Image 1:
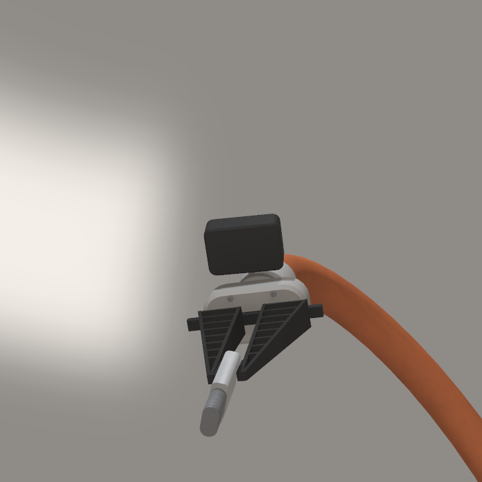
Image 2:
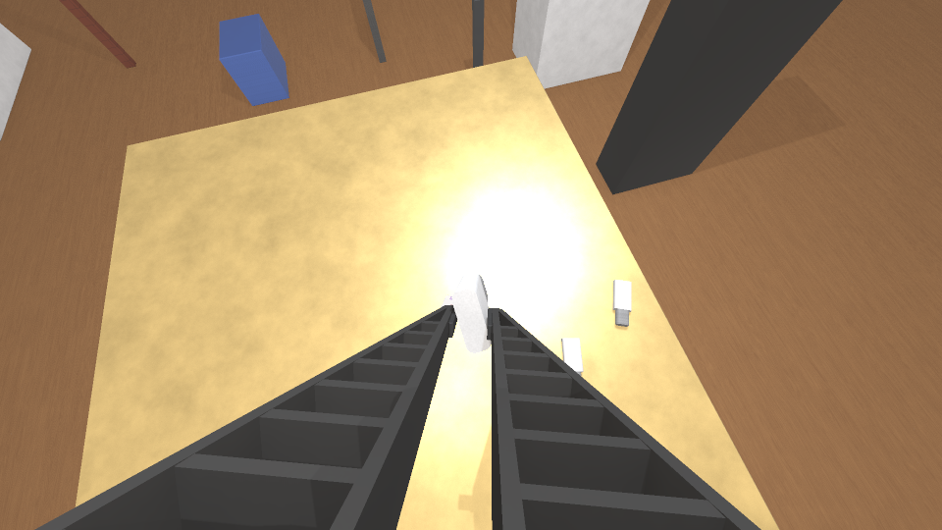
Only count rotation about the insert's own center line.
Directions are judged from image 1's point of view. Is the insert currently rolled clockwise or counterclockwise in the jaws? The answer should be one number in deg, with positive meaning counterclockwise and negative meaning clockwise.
-19.5

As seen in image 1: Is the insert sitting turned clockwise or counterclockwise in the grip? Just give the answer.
Clockwise

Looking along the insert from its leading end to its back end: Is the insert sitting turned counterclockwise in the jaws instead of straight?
No
